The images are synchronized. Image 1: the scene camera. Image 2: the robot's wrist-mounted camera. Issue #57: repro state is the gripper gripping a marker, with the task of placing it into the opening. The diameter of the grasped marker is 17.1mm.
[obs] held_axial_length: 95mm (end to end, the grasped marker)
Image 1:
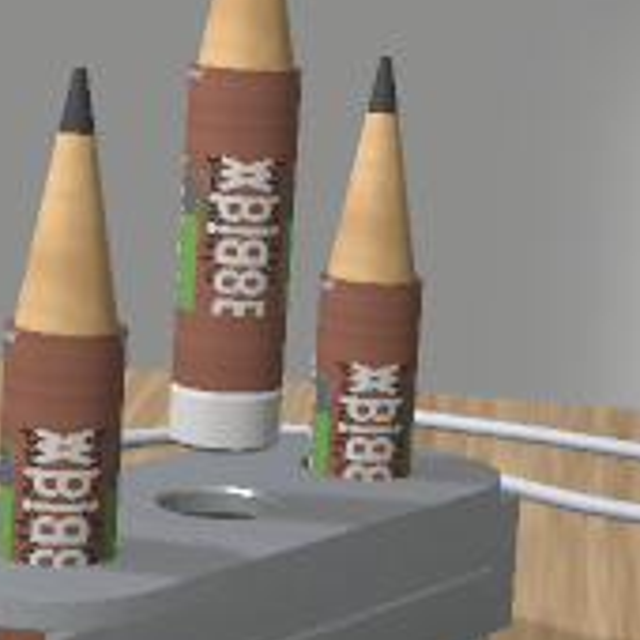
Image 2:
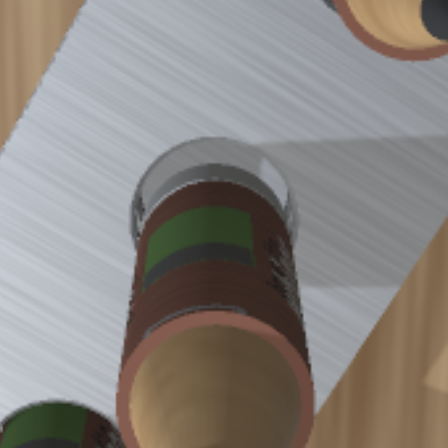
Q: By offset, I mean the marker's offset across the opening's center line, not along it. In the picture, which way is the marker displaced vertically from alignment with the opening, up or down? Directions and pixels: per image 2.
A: Up
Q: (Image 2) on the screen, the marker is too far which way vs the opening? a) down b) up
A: b
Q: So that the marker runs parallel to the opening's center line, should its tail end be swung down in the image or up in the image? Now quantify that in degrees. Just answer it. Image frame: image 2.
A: 0 degrees
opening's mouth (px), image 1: (219, 502)
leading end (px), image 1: (223, 442)
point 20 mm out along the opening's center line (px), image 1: (227, 375)
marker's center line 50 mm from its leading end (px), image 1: (242, 121)
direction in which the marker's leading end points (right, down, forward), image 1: [-0.07, 0.99, 0.11]
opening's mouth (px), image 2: (214, 221)
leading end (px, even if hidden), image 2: (214, 236)
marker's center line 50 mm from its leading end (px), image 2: (215, 375)
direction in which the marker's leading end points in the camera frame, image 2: [-0.03, -0.40, 0.91]
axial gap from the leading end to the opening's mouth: 9 mm
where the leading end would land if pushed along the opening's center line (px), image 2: (214, 216)
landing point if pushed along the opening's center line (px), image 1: (220, 501)
